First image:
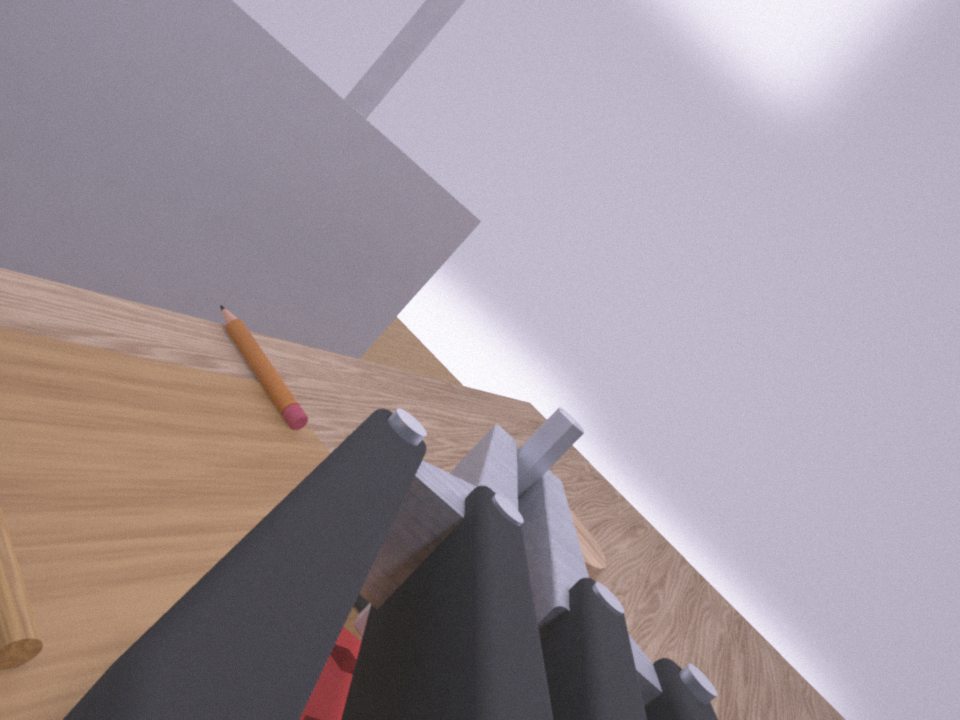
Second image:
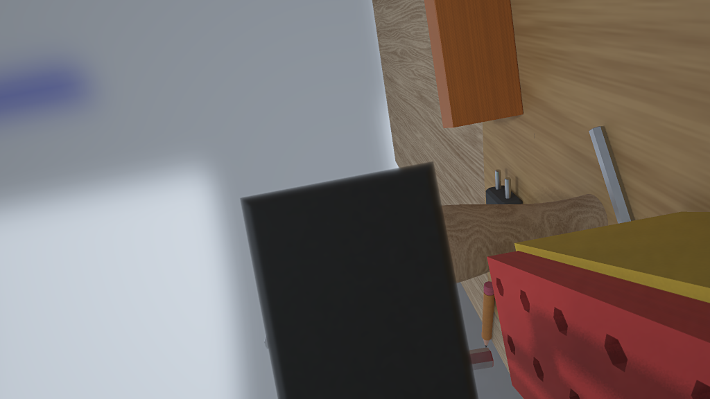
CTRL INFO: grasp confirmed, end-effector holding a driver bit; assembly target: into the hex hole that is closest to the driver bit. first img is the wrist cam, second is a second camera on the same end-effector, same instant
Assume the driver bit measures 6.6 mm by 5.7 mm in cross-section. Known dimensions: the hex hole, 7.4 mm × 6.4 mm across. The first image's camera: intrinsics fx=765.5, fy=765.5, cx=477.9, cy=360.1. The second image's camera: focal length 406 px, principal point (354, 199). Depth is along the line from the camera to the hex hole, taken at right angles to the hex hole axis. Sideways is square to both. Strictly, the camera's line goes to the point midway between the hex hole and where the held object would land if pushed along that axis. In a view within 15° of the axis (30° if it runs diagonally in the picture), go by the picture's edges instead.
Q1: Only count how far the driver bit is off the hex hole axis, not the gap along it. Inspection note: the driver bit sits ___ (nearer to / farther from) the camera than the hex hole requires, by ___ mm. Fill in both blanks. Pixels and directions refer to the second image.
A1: Nearer to, 2.5 mm
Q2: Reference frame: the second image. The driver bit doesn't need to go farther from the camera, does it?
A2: Yes, it does.
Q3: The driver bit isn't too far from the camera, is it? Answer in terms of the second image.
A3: No, it isn't.
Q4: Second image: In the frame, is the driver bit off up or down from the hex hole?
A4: down
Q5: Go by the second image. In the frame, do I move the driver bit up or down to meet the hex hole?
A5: up
